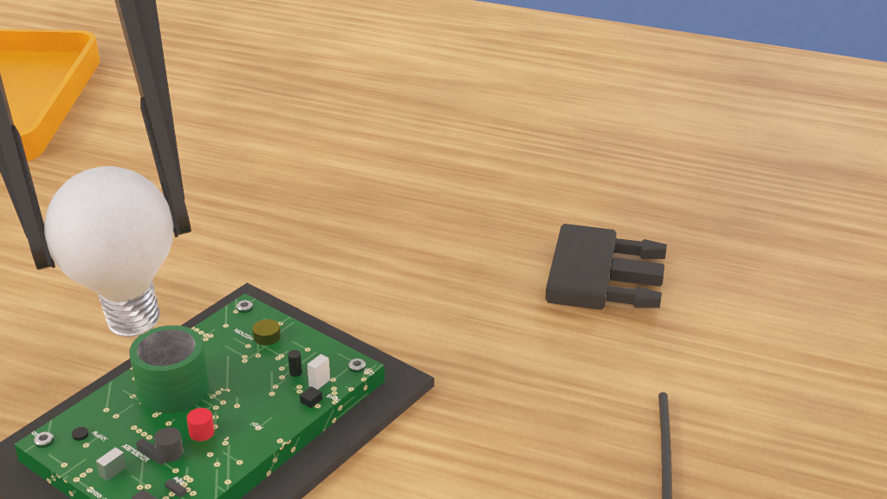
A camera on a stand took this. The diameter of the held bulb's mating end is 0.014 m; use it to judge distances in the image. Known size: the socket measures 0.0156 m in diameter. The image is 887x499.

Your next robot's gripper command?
Swing the held bulb's top 3° right and 9° away from the camera, pivoting on its bottom. Move the held bulb 6.9 mm right and 5.3 mm away from the camera. Then slide it straight in.
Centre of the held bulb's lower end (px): (133, 318)
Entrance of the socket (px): (166, 347)
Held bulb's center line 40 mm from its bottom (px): (102, 202)
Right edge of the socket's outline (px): (194, 342)
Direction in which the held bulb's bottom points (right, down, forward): [0.00, 0.73, 0.69]
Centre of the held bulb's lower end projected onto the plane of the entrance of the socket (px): (142, 364)
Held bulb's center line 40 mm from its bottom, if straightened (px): (109, 187)
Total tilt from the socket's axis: 9°
